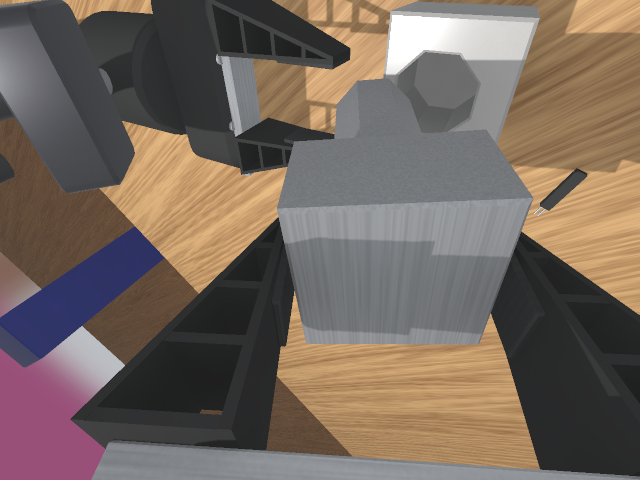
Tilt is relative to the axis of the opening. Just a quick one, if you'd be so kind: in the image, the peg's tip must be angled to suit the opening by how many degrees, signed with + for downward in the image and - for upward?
+3.0°
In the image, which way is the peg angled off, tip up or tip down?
Tip up
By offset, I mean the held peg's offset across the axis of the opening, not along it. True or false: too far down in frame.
True
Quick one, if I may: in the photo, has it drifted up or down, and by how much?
Down, 10 mm
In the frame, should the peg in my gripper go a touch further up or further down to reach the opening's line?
up
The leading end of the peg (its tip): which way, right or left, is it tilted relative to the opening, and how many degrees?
Left, 21.1°
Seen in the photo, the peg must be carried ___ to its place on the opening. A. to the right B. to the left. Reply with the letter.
A
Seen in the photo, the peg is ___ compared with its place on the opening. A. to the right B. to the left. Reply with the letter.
B
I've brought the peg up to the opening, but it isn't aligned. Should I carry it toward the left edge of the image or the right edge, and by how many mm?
The right edge, 25 mm
